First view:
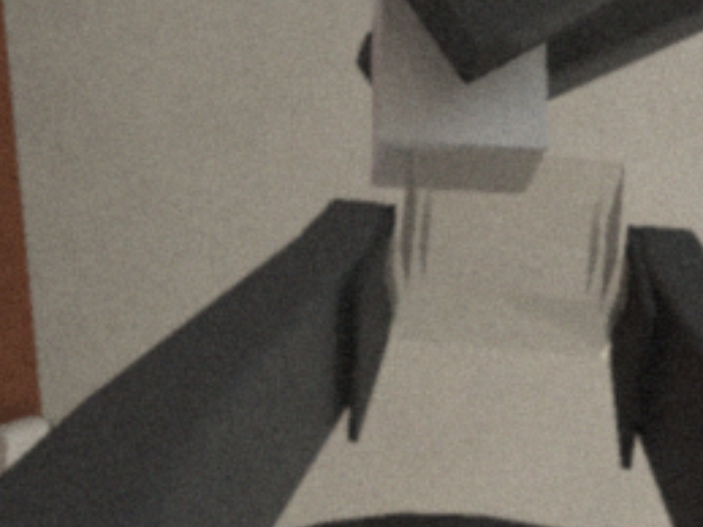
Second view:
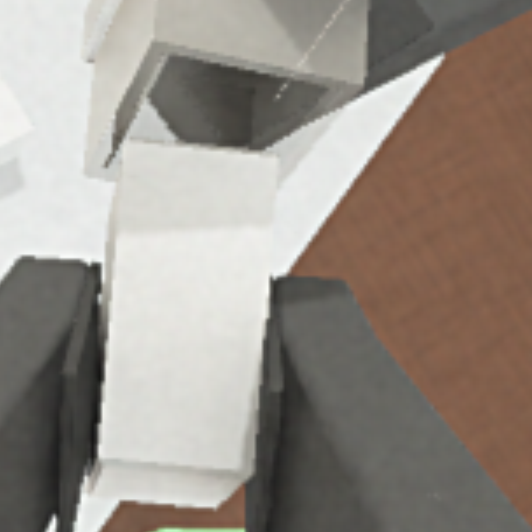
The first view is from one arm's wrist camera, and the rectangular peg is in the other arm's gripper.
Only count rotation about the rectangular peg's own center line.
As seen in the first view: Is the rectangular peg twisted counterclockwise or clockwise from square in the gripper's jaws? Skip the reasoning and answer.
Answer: counterclockwise

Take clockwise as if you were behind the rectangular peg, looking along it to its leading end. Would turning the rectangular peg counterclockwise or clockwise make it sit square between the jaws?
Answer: counterclockwise
